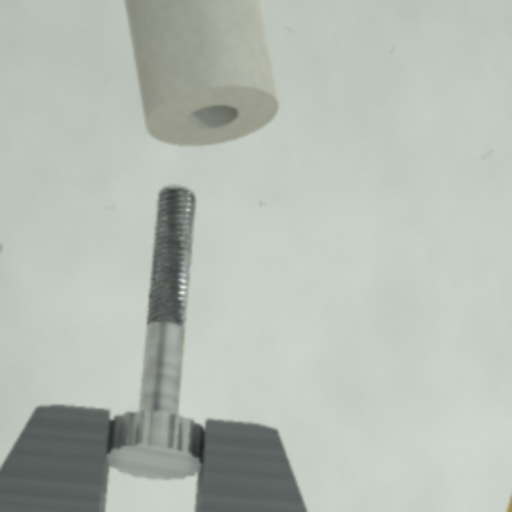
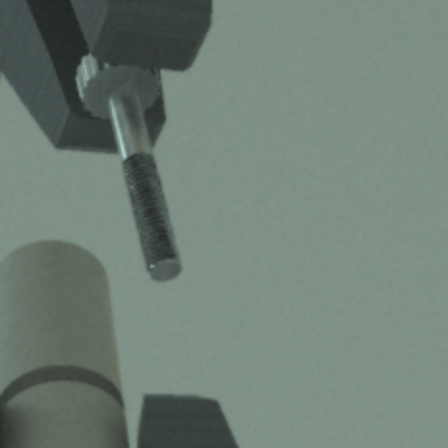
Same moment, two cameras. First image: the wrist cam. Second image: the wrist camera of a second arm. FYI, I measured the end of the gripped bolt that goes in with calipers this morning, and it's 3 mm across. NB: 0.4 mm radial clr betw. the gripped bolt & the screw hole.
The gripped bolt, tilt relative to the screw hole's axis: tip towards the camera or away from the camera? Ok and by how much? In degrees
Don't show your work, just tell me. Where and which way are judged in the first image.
12 degrees away
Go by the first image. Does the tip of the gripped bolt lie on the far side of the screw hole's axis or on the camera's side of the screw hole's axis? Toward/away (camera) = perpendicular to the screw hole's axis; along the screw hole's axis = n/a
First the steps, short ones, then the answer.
The first image: tip at [177, 194], screw hole at [212, 117]
The second image: tip at [165, 271], screw hole at [50, 288]
Let g be the gap along the axis, d the offset away from the first image's camera, and s the offset to the right in the first image
s ≈ -3.5 mm
In the first image it looks 5.2 mm out along the axis: 0.92 g + 0.4 d + 0.01 s = 5.2
In the second image it looks 9.6 mm across the axis (right is positive): 0.91 d - 0.42 s = 9.6
Solving: g = 1.8 mm, d = 8.9 mm
Answer: Far side
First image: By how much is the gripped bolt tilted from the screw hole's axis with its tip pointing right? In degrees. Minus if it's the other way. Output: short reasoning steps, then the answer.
Tip at [177, 194]
20 mm back along its center line: [156, 434]
If it were straight, that would be at [220, 446]
The difference has a component of 58.5 px left
At about 13.43 px/mm, that's 58.5 / 13.43 = 4.4 mm
Its back end leans asin(4.4 / 20) = 13° that way, so its tip points right
Answer: 13
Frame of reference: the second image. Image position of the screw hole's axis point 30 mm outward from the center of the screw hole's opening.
[34, 92]
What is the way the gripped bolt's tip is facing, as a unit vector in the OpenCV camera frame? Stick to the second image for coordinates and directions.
[0.21, 0.89, -0.40]
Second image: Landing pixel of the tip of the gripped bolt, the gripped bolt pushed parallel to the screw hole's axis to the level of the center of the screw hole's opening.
[167, 285]
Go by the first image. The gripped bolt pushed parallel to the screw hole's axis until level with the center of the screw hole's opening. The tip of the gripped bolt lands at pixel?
[173, 172]
